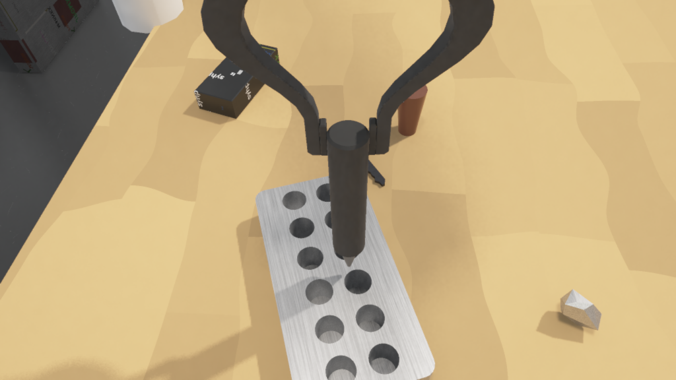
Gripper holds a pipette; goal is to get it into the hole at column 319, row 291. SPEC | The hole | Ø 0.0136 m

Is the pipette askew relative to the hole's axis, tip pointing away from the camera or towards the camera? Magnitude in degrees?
0 degrees
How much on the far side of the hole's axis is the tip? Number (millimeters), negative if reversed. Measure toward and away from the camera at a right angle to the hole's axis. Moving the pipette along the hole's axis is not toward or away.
+9.6
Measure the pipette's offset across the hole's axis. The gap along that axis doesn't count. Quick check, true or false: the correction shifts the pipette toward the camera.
True
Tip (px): (349, 265)
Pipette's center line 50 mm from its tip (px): (348, 202)
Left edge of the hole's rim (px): (305, 292)
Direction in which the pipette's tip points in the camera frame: [0.02, 0.63, 0.78]
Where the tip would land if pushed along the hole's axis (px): (349, 271)
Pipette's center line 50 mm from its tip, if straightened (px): (348, 202)
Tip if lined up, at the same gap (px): (318, 285)
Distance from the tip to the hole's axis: 18.0 mm
